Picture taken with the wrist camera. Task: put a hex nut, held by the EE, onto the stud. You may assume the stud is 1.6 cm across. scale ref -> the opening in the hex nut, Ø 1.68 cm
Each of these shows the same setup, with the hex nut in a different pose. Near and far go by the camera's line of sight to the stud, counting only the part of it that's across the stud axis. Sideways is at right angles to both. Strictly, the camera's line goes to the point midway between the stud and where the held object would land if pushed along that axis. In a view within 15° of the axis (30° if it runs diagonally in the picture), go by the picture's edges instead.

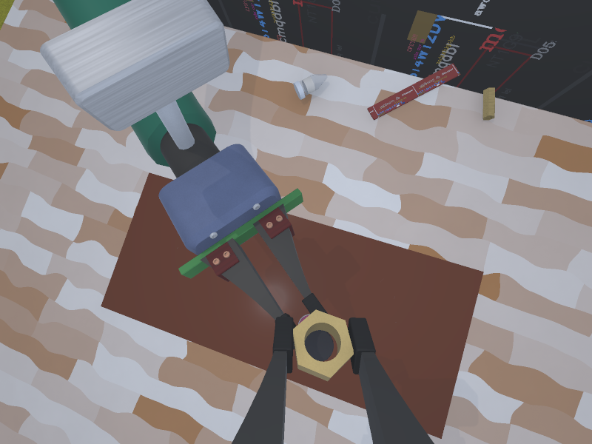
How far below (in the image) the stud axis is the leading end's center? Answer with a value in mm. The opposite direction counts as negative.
0

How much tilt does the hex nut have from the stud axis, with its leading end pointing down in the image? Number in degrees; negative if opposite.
21

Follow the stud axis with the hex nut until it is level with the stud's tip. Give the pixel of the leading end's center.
(319, 345)

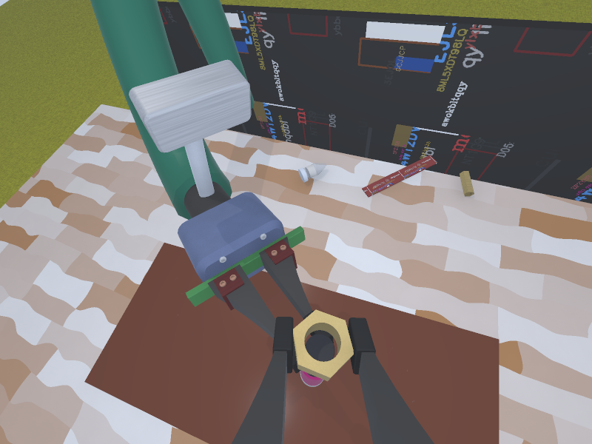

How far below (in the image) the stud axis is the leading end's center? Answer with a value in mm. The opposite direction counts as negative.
0

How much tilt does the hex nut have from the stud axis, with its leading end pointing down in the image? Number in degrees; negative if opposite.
0

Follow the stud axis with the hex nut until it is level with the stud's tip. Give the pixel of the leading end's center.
(320, 349)

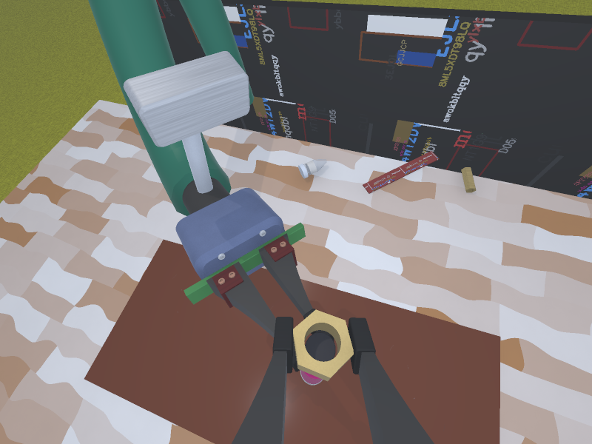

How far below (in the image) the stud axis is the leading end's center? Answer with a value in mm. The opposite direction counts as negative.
0

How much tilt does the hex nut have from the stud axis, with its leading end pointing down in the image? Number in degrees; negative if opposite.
1

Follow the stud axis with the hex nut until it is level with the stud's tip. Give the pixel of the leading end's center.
(320, 347)

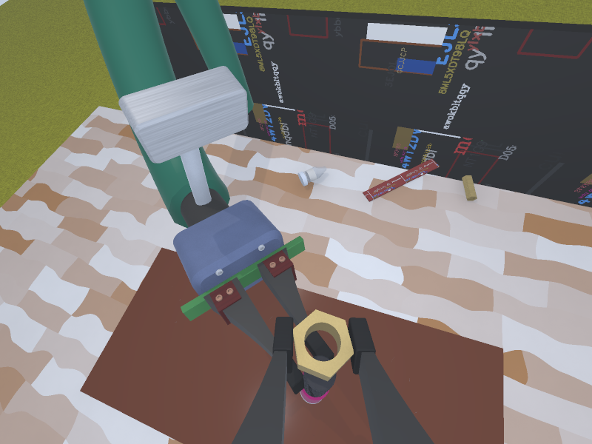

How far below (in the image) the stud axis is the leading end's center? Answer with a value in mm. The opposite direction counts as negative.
-11

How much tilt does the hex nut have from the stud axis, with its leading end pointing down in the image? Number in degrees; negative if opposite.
0

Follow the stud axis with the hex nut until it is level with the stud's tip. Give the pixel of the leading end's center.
(320, 348)

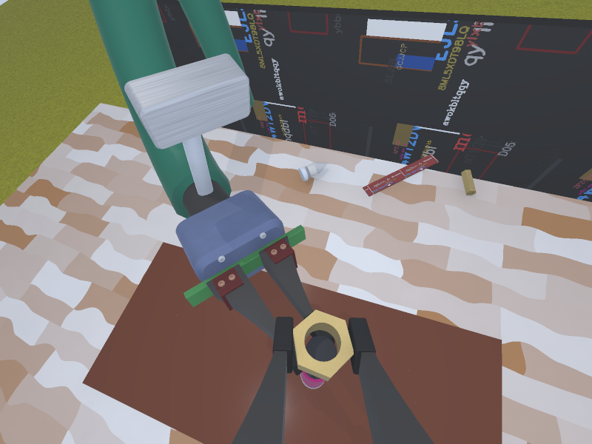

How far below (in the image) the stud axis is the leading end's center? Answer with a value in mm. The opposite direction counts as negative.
-2

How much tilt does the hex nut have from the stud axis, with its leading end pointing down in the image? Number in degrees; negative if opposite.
0

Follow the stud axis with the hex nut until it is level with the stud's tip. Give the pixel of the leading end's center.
(320, 347)

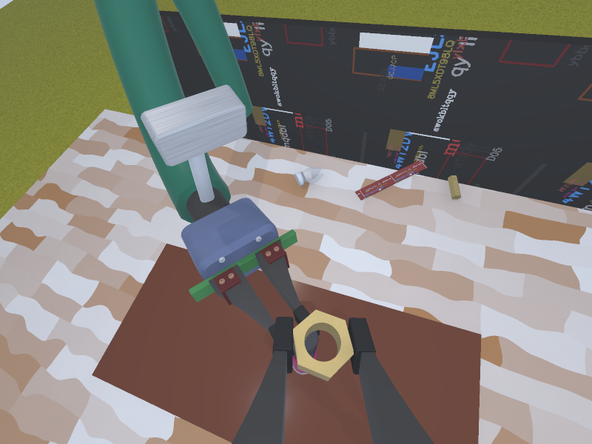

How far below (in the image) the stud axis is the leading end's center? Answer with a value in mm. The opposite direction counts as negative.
10

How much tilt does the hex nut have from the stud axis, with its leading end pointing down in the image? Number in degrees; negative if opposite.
0

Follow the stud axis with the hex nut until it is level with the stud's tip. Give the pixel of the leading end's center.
(317, 356)

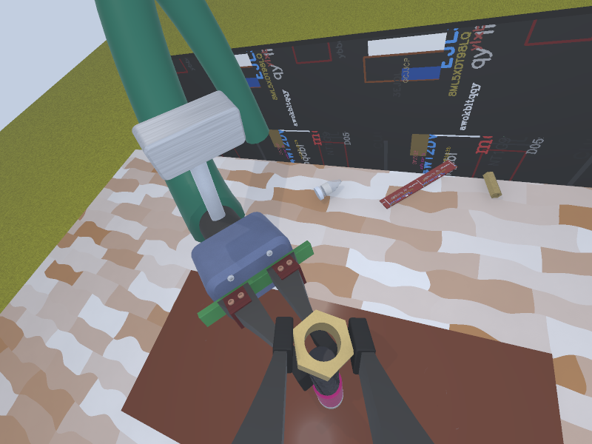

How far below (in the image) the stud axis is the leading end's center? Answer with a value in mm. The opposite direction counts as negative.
-6

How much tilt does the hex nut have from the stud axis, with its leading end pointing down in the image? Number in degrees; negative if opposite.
-5

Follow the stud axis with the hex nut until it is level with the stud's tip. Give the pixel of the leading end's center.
(320, 349)

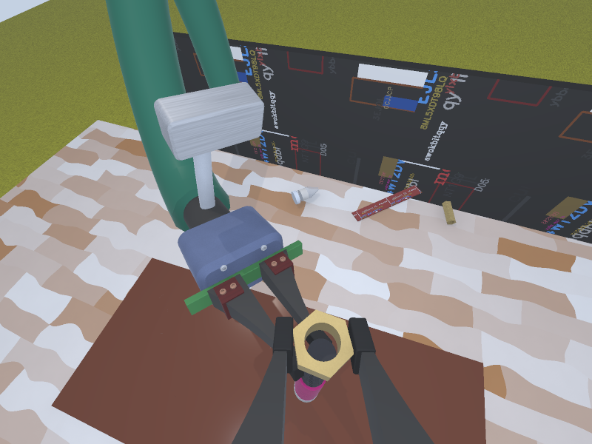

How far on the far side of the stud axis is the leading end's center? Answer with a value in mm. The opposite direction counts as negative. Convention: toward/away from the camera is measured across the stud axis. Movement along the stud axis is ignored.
-1

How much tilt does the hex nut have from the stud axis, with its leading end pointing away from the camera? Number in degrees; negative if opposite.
7

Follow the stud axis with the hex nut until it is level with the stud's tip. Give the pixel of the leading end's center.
(318, 353)
